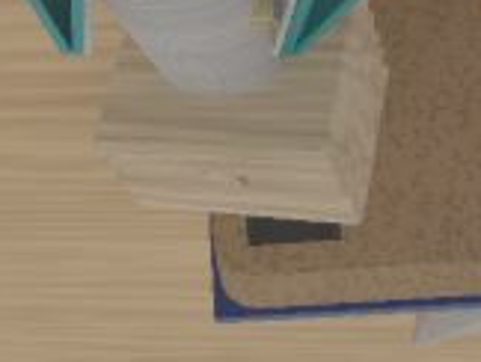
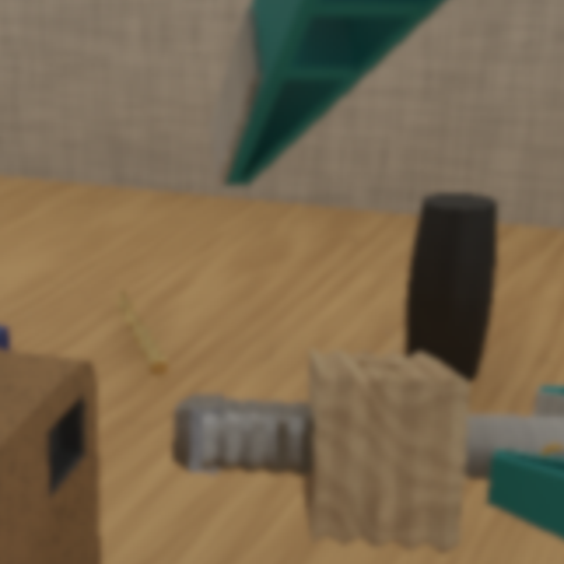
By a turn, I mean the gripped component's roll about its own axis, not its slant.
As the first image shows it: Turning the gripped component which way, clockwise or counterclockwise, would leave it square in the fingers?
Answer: counterclockwise
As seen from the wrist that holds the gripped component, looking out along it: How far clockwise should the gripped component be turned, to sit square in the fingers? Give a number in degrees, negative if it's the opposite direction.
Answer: -16
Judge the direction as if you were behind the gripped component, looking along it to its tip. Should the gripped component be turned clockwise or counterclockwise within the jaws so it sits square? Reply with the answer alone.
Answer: counterclockwise
